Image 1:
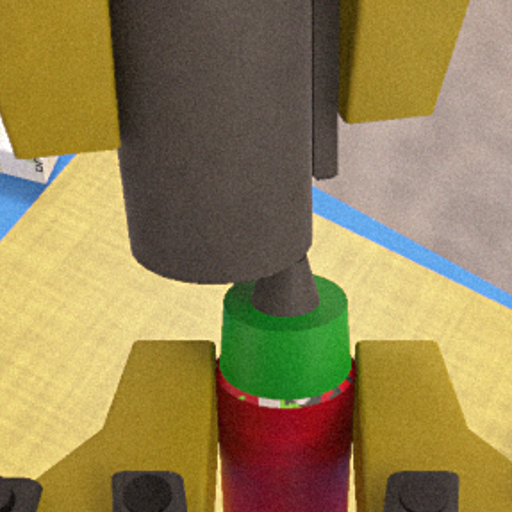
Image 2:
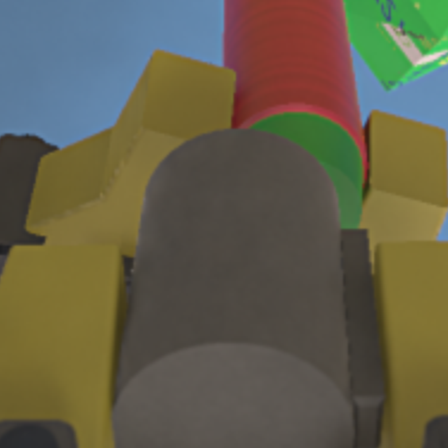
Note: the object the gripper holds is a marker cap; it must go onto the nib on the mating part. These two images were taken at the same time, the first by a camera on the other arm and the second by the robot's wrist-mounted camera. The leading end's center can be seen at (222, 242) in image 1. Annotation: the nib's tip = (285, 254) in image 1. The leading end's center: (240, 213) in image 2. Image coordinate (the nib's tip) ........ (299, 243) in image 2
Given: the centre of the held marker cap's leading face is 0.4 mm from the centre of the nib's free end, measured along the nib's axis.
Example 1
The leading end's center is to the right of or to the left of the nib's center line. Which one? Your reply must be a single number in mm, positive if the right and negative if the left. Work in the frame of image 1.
-6.6
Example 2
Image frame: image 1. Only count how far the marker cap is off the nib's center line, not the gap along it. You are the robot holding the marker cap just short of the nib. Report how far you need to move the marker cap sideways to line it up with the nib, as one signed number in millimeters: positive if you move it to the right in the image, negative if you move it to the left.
+6.6 mm
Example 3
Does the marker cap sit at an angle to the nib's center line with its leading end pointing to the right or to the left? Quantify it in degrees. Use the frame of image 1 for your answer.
1° right
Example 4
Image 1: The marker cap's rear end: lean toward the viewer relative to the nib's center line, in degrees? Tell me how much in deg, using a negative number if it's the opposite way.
0
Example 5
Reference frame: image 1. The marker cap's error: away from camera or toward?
Away from the camera.
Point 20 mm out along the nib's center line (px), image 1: (285, 52)
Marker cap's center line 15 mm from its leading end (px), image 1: (211, 97)
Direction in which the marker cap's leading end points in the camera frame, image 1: [0.02, 0.79, 0.61]
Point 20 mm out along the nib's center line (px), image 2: (307, 376)
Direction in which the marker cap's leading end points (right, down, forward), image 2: [0.01, -0.66, 0.75]
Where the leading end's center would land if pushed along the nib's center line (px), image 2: (240, 211)
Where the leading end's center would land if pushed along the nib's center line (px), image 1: (222, 245)
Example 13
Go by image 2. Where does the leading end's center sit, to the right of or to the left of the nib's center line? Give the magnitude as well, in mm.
5.6 mm left
